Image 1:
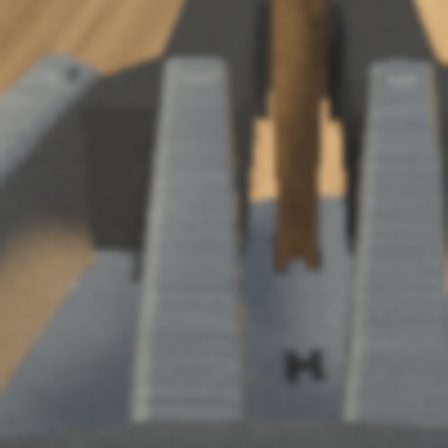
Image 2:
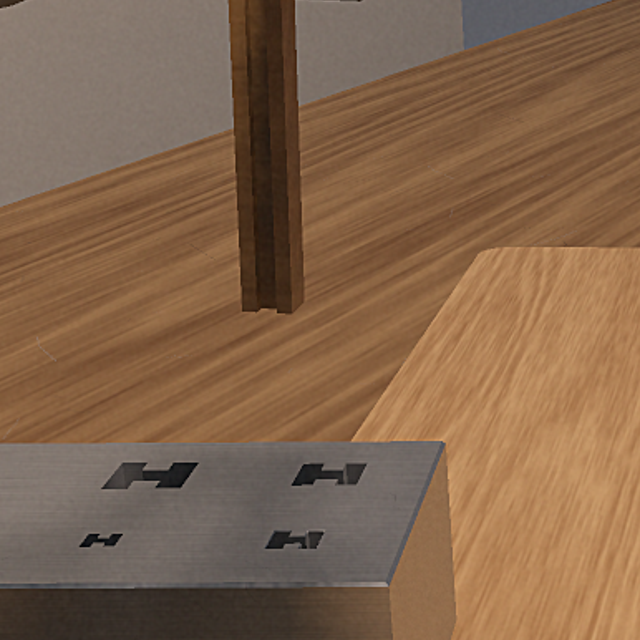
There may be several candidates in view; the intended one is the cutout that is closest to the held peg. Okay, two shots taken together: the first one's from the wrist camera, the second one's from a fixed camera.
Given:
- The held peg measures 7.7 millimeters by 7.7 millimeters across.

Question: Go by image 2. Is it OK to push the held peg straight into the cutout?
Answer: No. Tilt the held peg's rear end 3° left, pivoting on its tip. Turn it 3° counterclockwise, as seen from its rear end. Then push it straight in.
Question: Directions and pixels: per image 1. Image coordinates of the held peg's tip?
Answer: (296, 253)
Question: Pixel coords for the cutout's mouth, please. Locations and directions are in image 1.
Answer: (304, 365)
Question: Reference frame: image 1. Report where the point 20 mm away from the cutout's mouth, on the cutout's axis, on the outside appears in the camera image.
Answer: (300, 311)
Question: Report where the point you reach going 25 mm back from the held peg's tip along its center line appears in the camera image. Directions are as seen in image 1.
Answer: (298, 158)
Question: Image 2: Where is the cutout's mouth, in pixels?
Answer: (295, 539)
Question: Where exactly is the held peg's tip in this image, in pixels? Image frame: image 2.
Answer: (273, 306)
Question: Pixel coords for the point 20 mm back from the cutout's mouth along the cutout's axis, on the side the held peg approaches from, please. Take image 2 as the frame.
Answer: (284, 420)
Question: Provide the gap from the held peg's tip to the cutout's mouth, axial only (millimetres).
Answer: 38.3
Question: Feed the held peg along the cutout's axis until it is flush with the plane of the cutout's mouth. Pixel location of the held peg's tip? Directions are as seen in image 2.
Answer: (295, 539)
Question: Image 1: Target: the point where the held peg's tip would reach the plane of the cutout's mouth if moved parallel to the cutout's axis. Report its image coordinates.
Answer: (304, 365)
